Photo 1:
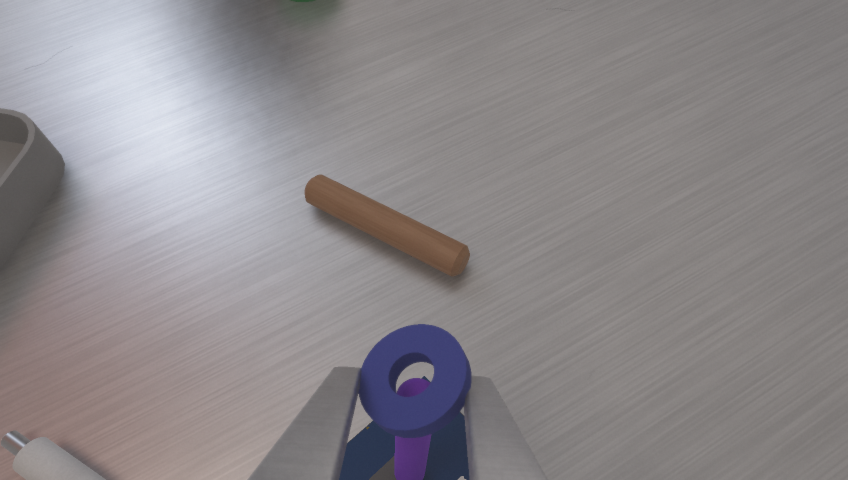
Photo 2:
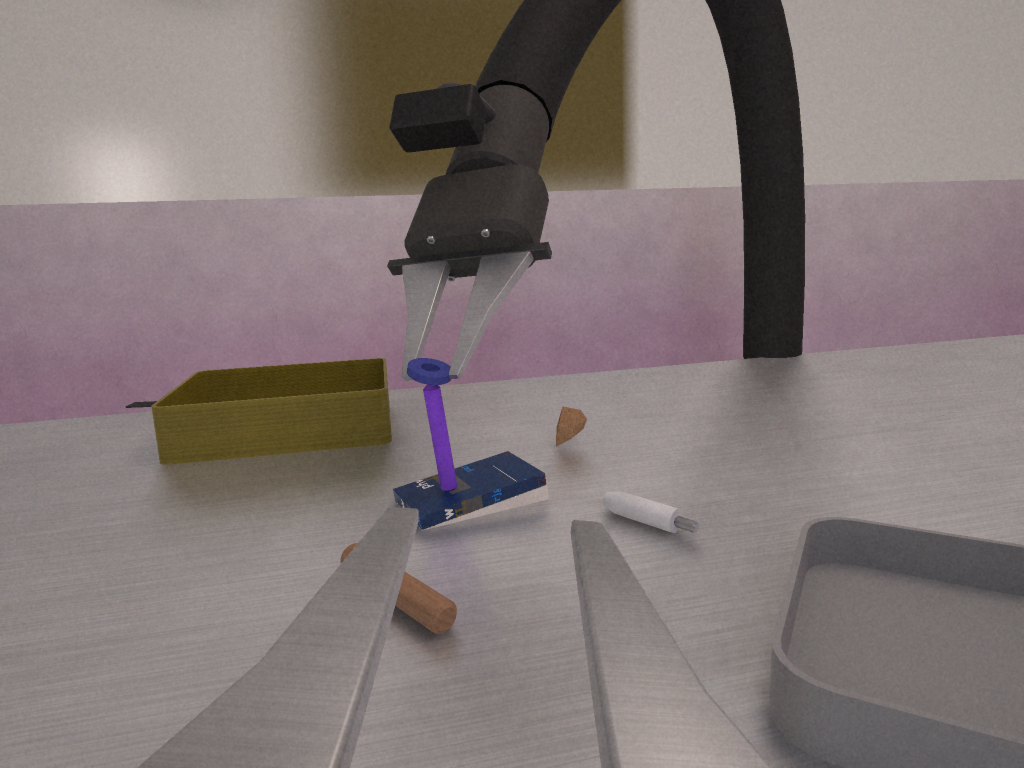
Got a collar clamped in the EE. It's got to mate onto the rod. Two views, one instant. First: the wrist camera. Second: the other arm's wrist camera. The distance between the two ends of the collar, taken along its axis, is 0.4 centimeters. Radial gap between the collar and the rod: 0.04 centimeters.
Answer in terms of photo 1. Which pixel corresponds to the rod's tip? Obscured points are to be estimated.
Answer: (416, 394)
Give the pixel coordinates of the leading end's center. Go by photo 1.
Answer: (417, 383)
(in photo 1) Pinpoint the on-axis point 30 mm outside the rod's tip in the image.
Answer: (423, 326)
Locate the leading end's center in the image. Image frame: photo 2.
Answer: (429, 375)
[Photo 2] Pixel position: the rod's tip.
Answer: (431, 385)
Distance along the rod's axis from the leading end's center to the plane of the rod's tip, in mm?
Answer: 5.5 mm
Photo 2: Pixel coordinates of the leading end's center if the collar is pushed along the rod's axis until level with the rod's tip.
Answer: (430, 385)
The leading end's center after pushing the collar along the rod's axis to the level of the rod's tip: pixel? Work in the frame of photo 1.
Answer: (417, 393)
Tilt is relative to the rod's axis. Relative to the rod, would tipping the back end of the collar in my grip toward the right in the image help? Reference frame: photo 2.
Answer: No
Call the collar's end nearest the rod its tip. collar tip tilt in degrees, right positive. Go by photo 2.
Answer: -18
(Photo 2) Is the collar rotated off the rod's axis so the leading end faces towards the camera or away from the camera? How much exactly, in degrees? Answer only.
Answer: 12° away
